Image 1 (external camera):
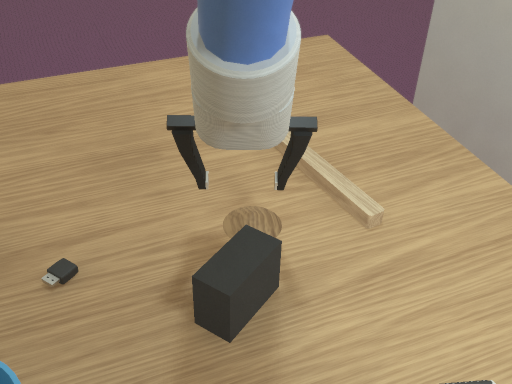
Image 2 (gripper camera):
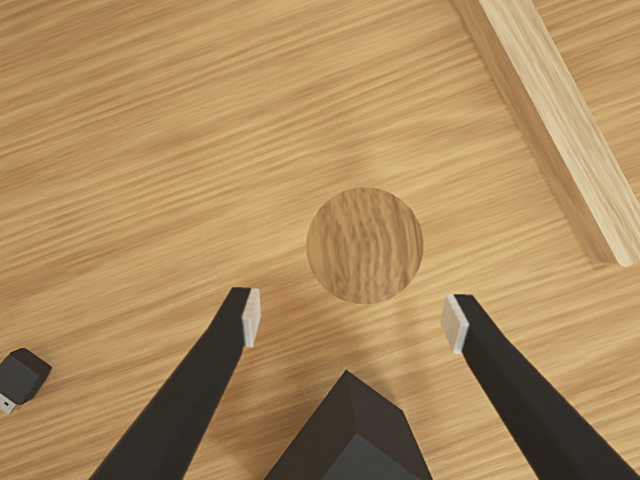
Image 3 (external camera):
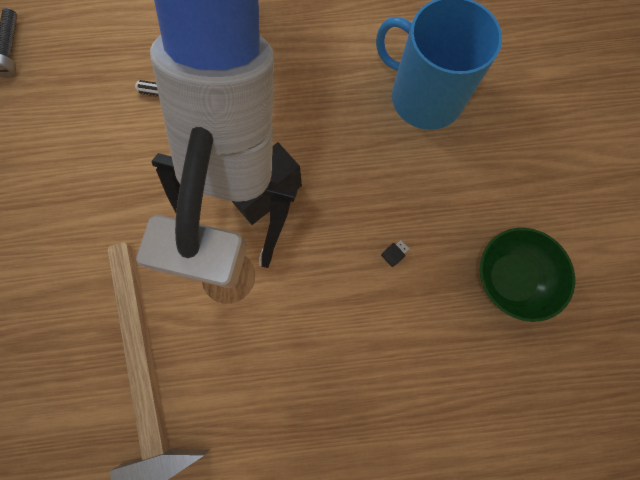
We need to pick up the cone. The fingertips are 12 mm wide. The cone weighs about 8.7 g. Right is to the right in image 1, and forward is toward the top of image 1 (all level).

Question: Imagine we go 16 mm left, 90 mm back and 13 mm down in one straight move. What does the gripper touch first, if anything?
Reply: The block
